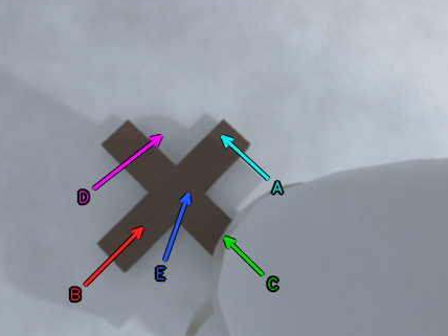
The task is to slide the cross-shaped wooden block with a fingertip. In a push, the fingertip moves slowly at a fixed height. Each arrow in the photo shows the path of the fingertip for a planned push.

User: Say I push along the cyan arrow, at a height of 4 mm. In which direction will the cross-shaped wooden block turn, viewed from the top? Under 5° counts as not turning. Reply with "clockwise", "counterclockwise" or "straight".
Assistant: counterclockwise
